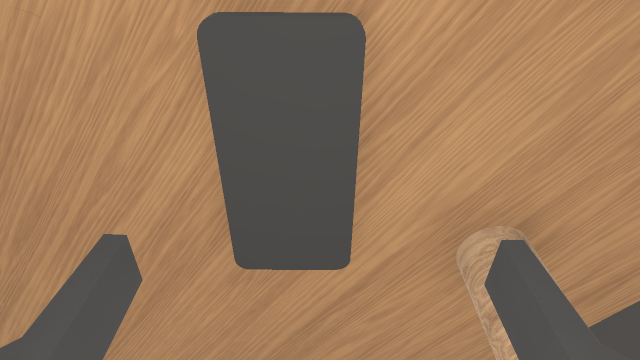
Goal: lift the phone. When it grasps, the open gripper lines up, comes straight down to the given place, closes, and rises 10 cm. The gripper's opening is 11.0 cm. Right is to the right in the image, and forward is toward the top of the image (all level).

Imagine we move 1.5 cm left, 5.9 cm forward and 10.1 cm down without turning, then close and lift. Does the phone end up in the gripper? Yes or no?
No

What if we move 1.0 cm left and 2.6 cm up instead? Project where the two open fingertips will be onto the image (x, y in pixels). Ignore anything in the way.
(53, 334) and (492, 339)

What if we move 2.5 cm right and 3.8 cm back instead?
(232, 333) and (532, 336)

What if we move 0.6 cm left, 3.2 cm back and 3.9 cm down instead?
(178, 244) and (427, 248)

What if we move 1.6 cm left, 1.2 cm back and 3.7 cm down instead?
(140, 212) and (409, 216)
